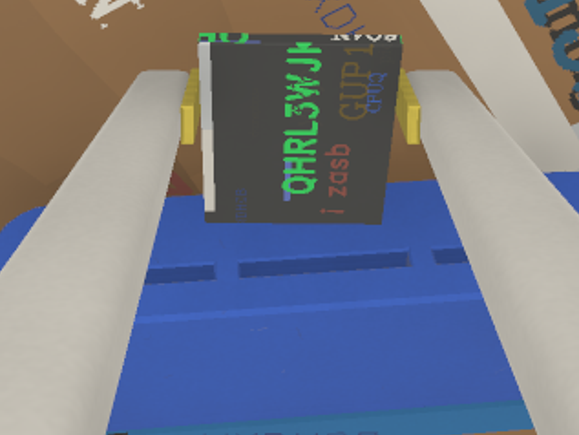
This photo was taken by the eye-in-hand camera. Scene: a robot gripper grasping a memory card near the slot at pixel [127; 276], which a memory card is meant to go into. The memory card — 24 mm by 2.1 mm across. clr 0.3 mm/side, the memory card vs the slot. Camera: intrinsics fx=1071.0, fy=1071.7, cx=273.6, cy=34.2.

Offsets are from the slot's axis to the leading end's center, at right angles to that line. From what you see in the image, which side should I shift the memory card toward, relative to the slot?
The left
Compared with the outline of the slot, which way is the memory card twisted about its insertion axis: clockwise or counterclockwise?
It's twisted clockwise.
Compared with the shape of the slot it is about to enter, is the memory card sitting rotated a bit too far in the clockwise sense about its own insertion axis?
Yes
